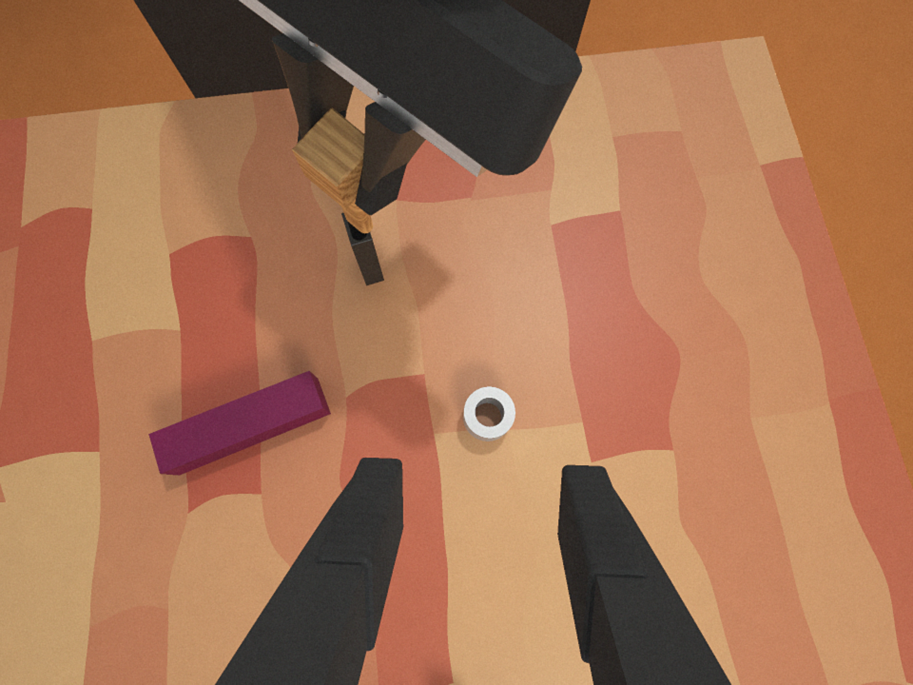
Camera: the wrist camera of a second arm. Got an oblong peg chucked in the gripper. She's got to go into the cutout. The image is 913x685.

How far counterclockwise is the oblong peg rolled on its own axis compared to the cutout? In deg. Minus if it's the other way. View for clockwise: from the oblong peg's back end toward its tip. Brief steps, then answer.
Across its tip, its midline runs from (354, 226) to (363, 216)
Matched to the cutout, that would run from (352, 223) to (365, 219)
So it's rolled about 32° counterclockwise
Answer: +32
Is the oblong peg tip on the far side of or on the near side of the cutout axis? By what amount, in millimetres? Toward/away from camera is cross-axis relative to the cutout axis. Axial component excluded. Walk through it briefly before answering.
Tip at (359, 221), cutout at (356, 226)
Gap along the axis ≈ 13.0 mm
Pushed straight in, it lands at (362, 231)
Its miss has a component of 7.1 px to the near side
Scale that way ≈ 1.58 px/mm
Offset = 7.1 / 1.58 = 4.5 mm
Answer: 4.5 mm to the near side
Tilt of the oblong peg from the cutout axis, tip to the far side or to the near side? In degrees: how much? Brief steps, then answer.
Tip at (359, 221)
50 mm back along its center line: (347, 184)
If it were straight, that would be at (343, 172)
The difference has a component of 12.1 px to the near side
At about 1.9 px/mm, that's 12.1 / 1.9 = 6.4 mm
Its back end leans asin(6.4 / 50) = 7° that way, so its tip points to the far side
Answer: 7° to the far side
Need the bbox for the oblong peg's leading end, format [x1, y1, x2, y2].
[346, 209, 372, 232]
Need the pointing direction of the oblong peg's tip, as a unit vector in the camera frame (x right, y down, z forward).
[-0.04, 0.13, 0.99]
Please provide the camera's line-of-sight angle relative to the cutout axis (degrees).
28
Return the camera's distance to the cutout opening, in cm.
34.5 cm
